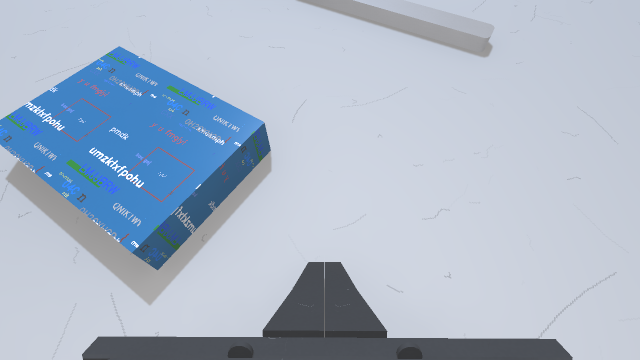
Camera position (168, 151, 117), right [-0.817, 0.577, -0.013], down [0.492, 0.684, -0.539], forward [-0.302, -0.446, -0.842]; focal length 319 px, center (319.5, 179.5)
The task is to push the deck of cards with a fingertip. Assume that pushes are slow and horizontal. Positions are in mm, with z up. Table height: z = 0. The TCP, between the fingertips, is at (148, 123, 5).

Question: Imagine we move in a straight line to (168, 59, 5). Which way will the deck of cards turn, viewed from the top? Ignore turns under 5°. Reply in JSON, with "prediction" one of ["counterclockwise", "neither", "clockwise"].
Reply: {"prediction": "neither"}
